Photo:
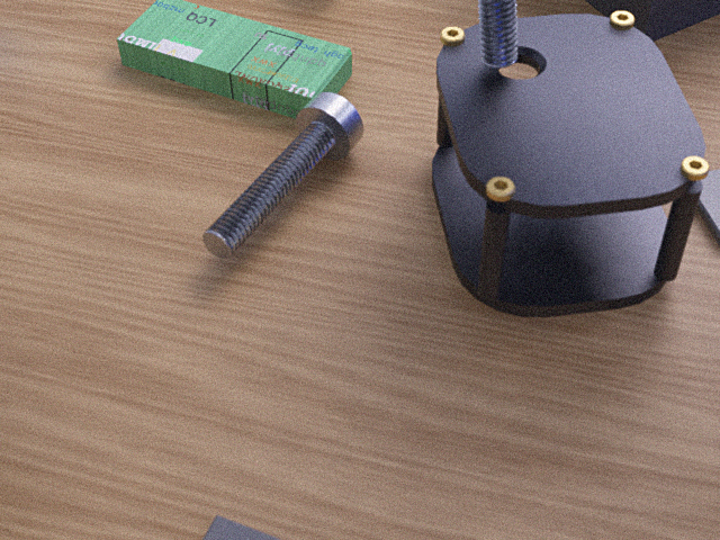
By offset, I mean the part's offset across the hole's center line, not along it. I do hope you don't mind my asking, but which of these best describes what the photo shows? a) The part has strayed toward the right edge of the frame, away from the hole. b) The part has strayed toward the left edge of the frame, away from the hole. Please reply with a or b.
b
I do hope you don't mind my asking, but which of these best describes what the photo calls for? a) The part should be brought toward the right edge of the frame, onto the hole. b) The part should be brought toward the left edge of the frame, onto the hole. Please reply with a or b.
a
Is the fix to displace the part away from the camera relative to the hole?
Yes
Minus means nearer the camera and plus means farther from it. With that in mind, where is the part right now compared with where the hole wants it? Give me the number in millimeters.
-3.0 mm
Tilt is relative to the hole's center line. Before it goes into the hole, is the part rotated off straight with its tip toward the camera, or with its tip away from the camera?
It's rotated with its tip toward the camera.
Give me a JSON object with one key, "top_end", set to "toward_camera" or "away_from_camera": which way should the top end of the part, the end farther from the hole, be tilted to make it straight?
{"top_end": "toward_camera"}
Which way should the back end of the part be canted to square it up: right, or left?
It should be canted right.
